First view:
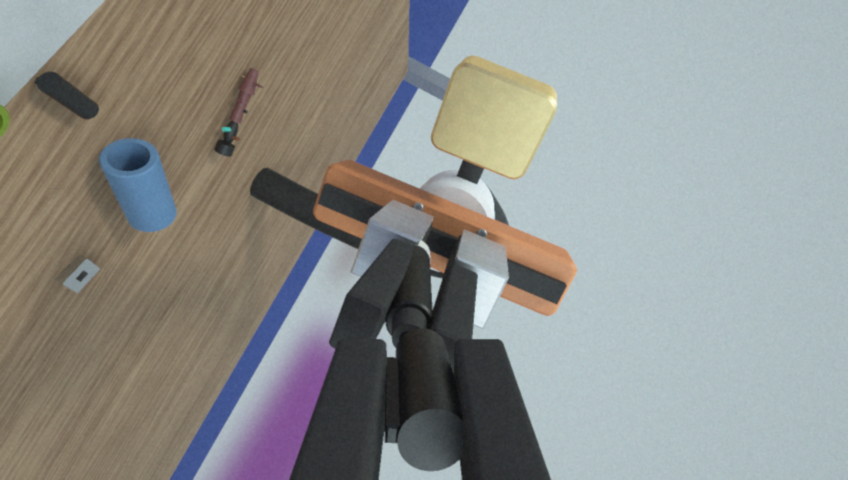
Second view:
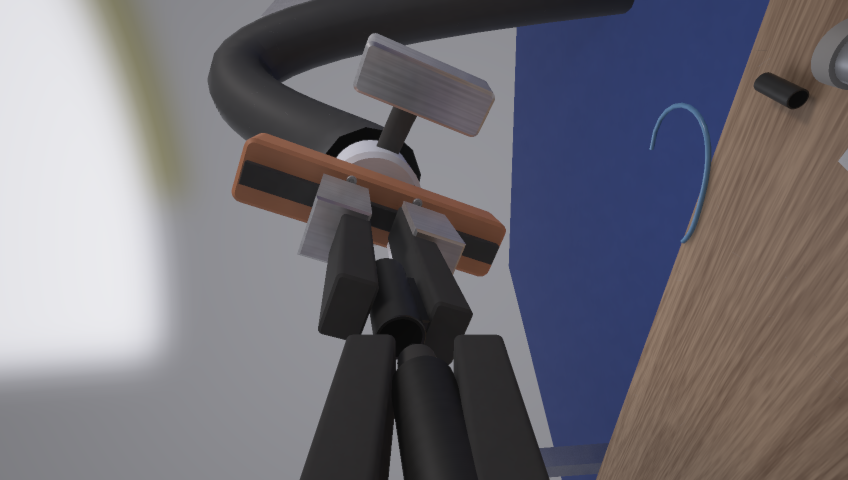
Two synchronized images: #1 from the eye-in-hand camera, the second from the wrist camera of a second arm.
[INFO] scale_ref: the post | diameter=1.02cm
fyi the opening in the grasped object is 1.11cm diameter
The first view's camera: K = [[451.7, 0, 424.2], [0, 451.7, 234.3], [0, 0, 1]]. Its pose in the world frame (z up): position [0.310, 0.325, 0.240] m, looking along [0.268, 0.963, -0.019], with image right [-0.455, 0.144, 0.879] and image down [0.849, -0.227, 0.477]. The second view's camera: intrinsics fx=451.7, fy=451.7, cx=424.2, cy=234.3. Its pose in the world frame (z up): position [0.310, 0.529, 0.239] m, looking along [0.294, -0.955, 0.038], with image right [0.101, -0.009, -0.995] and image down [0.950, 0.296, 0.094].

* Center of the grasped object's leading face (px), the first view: (421, 351)
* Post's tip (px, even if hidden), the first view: (407, 350)
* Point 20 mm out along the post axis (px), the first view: (405, 400)
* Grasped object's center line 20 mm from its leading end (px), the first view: (427, 396)
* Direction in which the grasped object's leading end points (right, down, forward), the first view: [-0.07, -0.23, 0.97]
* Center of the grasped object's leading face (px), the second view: (400, 338)
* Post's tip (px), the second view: (413, 348)
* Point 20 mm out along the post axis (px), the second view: (403, 313)
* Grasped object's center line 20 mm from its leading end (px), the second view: (390, 298)
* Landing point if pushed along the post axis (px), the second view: (401, 342)
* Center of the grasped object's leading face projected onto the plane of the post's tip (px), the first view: (421, 347)
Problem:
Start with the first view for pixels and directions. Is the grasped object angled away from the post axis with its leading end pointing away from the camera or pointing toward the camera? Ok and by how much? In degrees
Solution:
4.5 degrees away
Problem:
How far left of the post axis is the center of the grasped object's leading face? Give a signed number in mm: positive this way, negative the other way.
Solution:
-3.4
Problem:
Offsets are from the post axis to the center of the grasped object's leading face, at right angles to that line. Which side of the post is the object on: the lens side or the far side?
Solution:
the lens side
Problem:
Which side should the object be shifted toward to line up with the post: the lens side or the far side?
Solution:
the far side
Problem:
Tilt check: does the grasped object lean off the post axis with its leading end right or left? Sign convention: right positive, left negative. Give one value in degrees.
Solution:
-3.6
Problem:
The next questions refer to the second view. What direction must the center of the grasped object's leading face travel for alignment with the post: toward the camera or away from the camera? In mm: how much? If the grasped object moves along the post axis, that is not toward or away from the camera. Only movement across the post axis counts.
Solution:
2.6 mm away
